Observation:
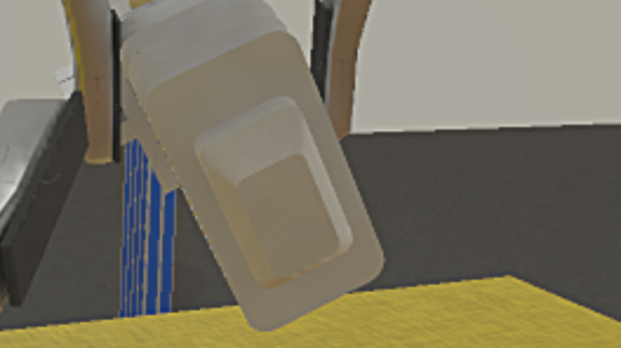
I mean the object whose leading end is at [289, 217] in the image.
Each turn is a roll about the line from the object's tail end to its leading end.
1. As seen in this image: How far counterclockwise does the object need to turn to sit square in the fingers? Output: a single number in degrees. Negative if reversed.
-24
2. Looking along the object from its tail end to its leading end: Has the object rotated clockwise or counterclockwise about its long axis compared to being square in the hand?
Clockwise
